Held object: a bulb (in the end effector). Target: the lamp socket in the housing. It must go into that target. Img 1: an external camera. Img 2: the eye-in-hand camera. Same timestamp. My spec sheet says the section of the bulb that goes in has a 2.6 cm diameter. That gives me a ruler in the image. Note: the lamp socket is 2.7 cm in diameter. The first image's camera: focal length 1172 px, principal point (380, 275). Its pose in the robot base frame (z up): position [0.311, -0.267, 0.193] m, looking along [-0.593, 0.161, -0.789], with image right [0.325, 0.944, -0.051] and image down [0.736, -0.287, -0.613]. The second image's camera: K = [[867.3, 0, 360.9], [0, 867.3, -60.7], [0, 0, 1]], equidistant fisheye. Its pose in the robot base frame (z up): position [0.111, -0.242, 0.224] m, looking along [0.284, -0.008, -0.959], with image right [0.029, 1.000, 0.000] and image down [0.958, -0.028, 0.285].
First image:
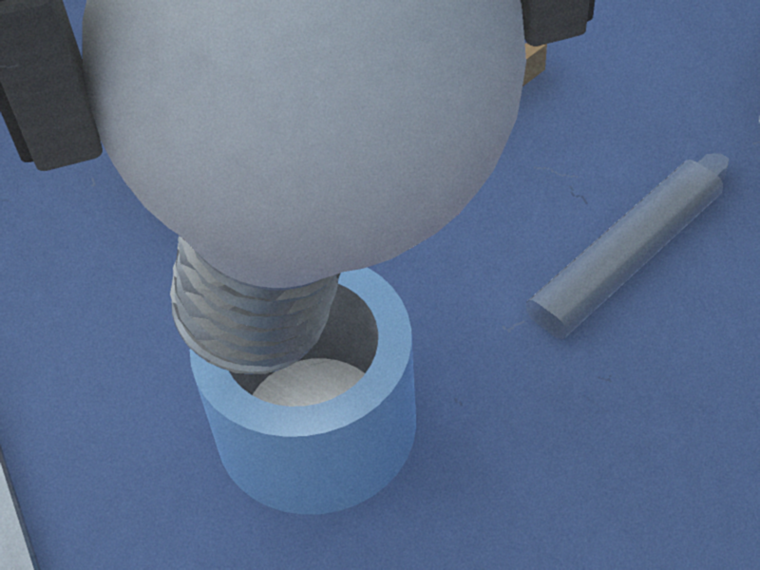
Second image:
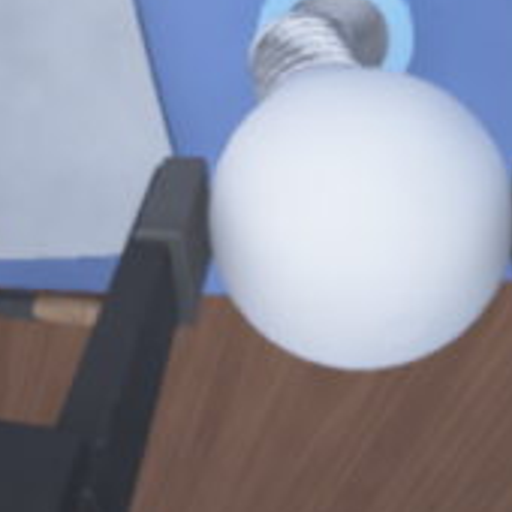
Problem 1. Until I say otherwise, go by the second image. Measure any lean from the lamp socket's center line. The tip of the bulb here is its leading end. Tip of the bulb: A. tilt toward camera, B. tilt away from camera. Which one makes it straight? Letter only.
B
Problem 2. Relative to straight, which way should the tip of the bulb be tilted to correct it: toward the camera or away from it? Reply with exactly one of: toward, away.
away
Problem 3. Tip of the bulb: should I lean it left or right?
Right.
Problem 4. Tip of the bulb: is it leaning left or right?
Left.
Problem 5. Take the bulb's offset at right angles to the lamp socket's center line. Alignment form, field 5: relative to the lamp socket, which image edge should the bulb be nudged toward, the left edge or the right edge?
Right edge
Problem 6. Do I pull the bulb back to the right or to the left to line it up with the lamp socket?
right
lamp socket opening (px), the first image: (300, 339)
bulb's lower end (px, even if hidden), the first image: (247, 310)
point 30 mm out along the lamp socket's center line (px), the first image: (279, 227)
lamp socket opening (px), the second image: (335, 39)
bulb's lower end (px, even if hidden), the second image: (301, 54)
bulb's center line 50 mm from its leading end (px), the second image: (350, 189)
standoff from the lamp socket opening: 11.0 mm
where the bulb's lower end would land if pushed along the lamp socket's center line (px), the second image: (304, 36)
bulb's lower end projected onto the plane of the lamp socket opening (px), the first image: (256, 348)
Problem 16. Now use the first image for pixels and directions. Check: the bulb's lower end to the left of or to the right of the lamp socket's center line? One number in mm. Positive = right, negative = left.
-7.6
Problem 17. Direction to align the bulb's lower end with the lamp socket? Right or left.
right
